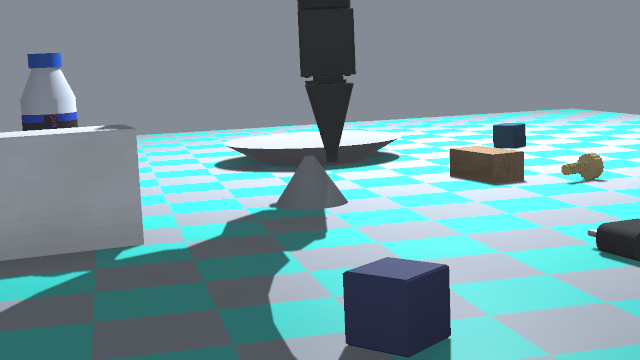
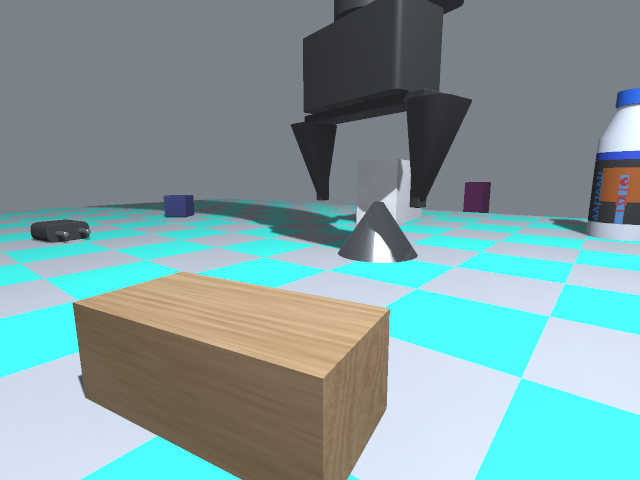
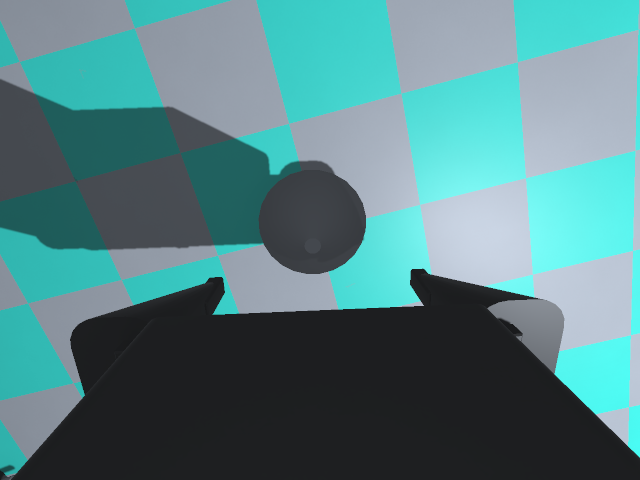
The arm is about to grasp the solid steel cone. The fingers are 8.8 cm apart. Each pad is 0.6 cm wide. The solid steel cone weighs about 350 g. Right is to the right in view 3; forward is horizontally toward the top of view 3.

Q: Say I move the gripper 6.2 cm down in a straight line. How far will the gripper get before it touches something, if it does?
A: About 4.1 cm
